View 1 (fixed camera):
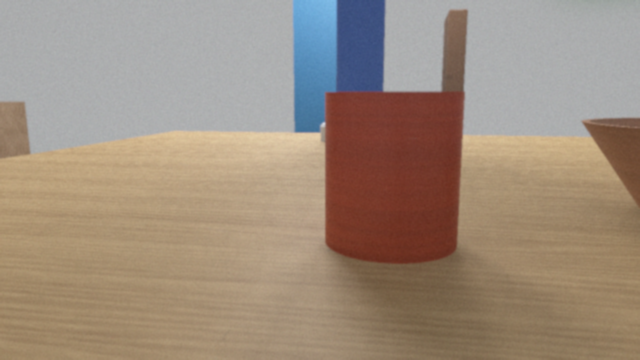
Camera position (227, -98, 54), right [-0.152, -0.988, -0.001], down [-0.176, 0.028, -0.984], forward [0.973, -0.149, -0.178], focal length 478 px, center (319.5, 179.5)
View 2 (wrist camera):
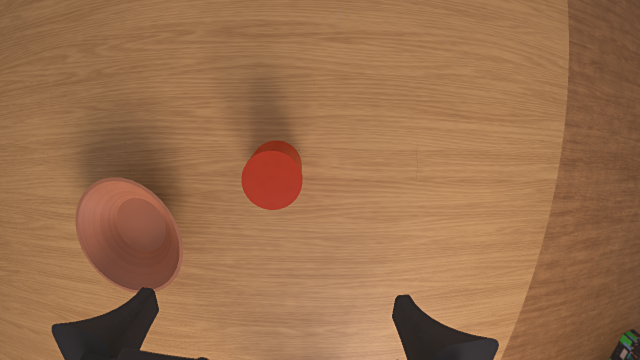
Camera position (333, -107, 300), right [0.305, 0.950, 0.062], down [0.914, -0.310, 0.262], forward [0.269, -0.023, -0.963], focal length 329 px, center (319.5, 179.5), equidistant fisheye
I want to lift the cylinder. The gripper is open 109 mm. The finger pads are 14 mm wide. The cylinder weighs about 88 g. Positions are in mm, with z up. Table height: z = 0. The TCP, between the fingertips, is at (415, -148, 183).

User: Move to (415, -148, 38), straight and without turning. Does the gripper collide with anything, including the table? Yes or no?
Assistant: No

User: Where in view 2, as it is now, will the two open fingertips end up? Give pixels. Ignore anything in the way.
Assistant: (221, 200) and (348, 203)
